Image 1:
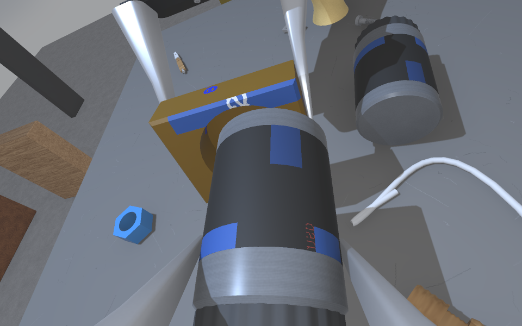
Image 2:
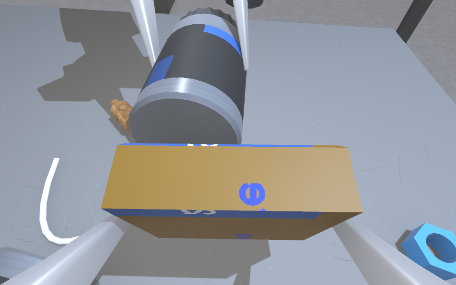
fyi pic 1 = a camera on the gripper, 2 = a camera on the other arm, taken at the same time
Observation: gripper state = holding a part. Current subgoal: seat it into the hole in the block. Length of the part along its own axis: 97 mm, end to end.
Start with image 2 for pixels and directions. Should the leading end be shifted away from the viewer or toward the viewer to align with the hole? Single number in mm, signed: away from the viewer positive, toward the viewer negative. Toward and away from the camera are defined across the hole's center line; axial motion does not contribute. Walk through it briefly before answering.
Image 2: leading end at [184, 140], hole at [217, 176]
Image 1: leading end at [272, 144], hole at [253, 152]
Let g be the gap along the axis, d the offset away from image 2's camera, and s the offset to the right in image 2
s ≈ -18.4 mm
In image 2 it looks 18.2 mm out along the axis: 0.94 g - 0.35 d - 0.03 s = 18.2
In image 1 it looks -5.2 mm out along the axis: 0.64 g + 0.65 d + 0.41 s = -5.2
Solving: g = 14.7 mm, d = -10.9 mm
=> +10.9

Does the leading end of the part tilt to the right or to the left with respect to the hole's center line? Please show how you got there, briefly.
Leading end at [184, 140]
50 mm back along its center line: [200, 82]
If it were straight, that would be at [192, 68]
The difference has a component of 7.9 px to the right
At about 1.6 px/mm, that's 7.9 / 1.6 = 4.9 mm
Its rear end leans asin(4.9 / 50) = 6° that way, so its leading end points to the left
=> Left

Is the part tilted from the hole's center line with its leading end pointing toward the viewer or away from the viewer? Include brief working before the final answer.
Leading end at [184, 140]
50 mm back along its center line: [200, 82]
If it were straight, that would be at [192, 68]
The difference has a component of 11.1 px away from the viewer
At about 1.11 px/mm, that's 11.1 / 1.11 = 10.0 mm
Its rear end leans asin(10.0 / 50) = 12° that way, so its leading end points toward the viewer
=> Toward

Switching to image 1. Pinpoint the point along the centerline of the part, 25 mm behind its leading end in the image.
[271, 183]

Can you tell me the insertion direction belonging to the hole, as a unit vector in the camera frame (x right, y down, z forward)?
[0.04, -0.67, 0.74]

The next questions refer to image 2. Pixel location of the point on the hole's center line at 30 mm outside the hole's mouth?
[219, 128]

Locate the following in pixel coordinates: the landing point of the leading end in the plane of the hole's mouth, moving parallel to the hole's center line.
[181, 166]

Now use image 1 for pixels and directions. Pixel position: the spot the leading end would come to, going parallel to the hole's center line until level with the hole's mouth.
[272, 129]
